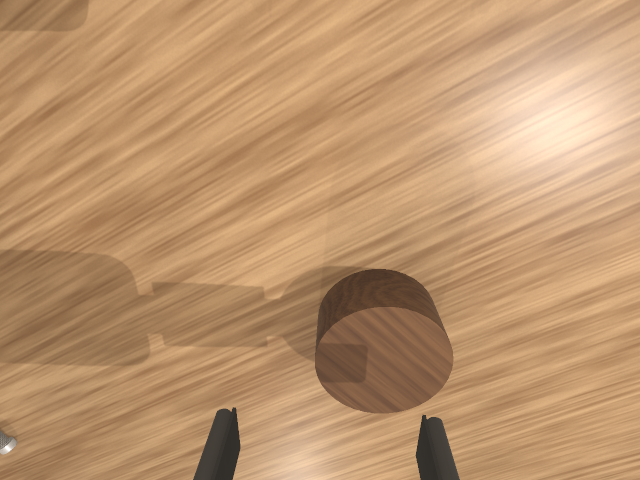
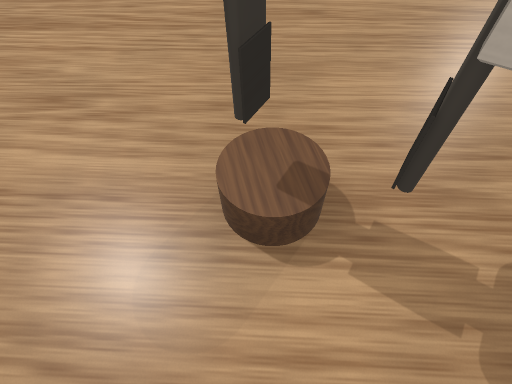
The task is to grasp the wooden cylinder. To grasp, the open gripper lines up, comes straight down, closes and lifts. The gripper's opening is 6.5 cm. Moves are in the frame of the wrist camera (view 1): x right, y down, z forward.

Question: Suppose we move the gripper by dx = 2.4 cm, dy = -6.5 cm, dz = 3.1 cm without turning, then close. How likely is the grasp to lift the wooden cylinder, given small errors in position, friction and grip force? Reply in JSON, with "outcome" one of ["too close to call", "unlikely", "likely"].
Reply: {"outcome": "unlikely"}

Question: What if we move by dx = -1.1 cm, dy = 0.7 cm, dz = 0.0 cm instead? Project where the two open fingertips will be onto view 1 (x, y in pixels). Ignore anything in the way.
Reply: [207, 447] and [387, 454]

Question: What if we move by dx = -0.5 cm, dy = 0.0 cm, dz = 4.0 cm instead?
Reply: [246, 385] and [385, 390]

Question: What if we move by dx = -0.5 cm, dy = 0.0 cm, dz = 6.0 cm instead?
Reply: [254, 370] and [379, 374]

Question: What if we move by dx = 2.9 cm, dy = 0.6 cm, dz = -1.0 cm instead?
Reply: [316, 460] and [511, 469]

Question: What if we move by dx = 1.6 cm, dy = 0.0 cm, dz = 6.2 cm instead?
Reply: [293, 369] and [417, 373]

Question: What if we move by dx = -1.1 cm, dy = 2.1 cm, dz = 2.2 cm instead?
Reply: [222, 452] and [377, 458]

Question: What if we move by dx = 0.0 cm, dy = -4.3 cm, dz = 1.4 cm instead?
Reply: [246, 304] and [409, 309]
